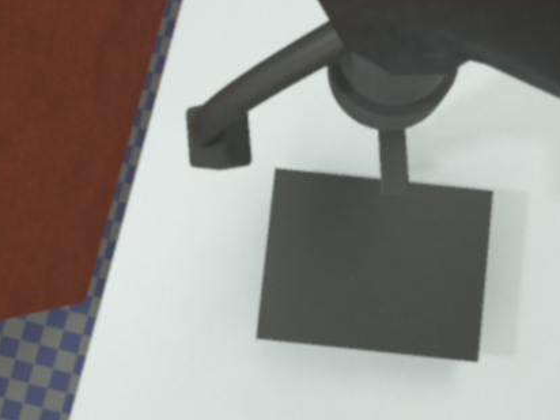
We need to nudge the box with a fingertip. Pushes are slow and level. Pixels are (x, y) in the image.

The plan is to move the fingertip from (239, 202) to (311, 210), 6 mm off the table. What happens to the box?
It slides, and turns clockwise by about 10° (seen from above).
